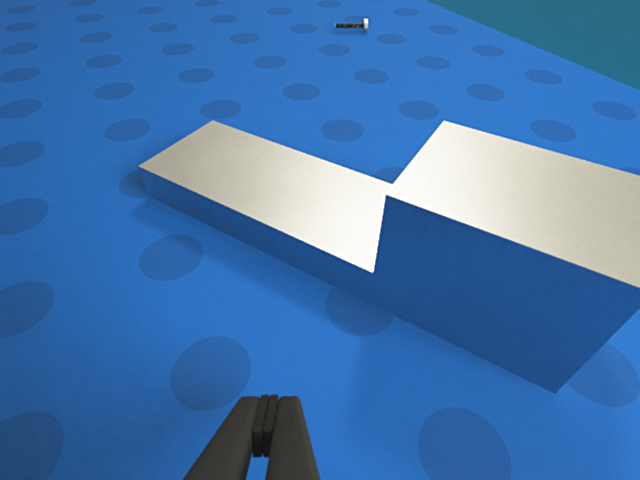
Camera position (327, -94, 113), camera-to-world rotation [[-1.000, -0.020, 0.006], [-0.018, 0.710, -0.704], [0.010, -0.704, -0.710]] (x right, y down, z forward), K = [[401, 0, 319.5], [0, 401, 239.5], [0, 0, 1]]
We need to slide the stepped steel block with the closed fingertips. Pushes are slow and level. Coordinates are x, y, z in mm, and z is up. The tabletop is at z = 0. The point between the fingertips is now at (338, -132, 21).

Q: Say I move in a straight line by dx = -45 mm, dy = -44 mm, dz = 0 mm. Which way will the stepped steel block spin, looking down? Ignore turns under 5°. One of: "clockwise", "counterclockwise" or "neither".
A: counterclockwise

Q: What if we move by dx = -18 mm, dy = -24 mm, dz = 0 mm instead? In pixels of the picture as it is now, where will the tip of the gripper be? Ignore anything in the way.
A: (344, 318)

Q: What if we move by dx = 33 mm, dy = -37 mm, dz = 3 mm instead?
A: (169, 272)

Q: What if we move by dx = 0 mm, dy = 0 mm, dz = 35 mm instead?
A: (253, 320)
